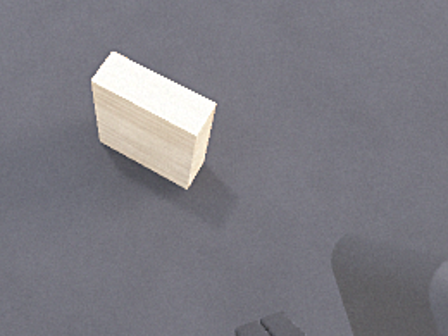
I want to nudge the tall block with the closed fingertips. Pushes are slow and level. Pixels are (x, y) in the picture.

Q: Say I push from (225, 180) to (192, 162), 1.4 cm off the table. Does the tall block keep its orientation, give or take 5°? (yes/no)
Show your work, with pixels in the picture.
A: In the picture, it goes mostly left.
The center of mass is at (152, 124). Projected to the push's height, it's at (151, 140).
The push's line passes through the center of mass.
Pushing left, through the center of mass, slides it with almost no turn.
Answer: yes
